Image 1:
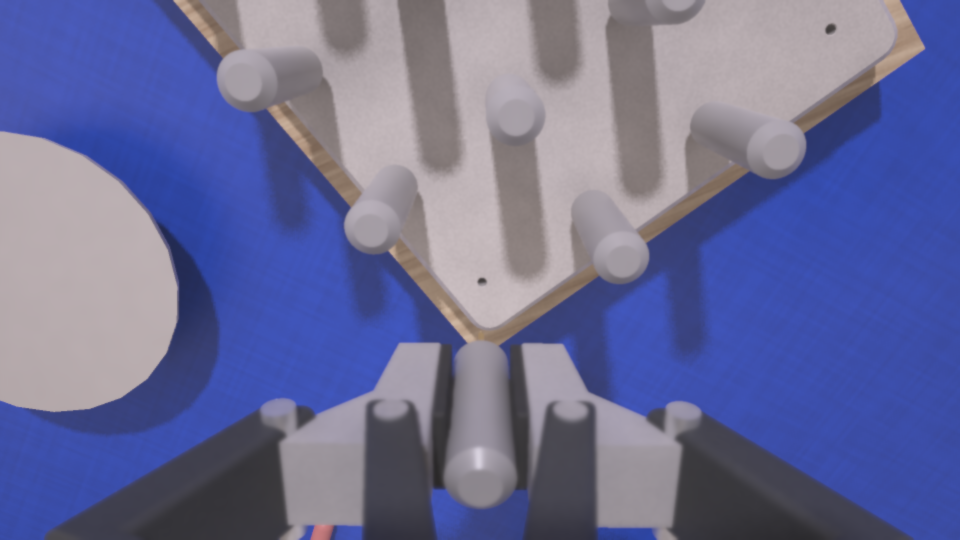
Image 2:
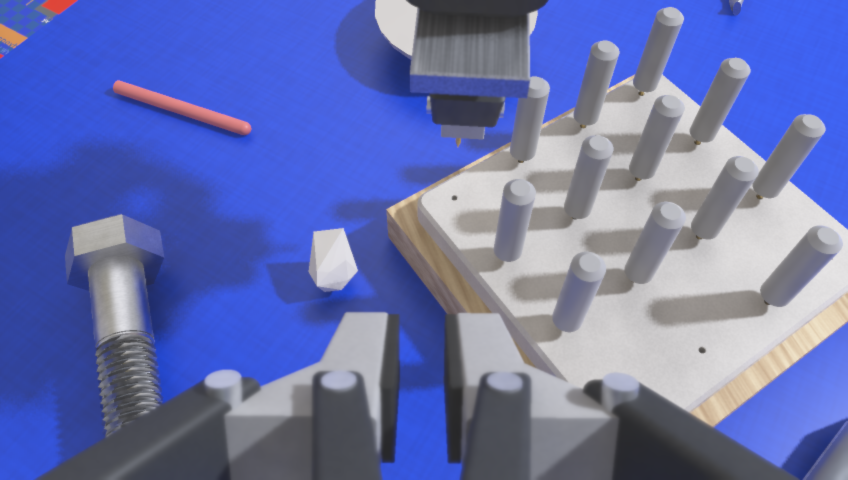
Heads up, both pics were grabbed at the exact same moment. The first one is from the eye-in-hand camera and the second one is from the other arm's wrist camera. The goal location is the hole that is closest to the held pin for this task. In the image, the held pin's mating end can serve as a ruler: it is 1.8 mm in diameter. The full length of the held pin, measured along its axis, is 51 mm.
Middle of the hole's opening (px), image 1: (482, 282)
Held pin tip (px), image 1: (481, 331)
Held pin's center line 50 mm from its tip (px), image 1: (480, 483)
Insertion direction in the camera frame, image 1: [0.00, -0.33, 0.94]
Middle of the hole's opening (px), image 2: (454, 197)
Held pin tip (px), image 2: (457, 147)
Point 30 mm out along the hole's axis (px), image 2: (457, 146)
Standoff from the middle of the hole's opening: 29.3 mm
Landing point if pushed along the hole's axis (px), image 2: (454, 197)
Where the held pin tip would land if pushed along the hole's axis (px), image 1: (481, 282)
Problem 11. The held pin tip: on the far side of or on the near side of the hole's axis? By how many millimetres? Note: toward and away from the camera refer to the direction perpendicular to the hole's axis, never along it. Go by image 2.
Far side, 0.2 mm
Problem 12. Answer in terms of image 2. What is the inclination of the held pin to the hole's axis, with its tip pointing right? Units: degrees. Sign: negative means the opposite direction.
0
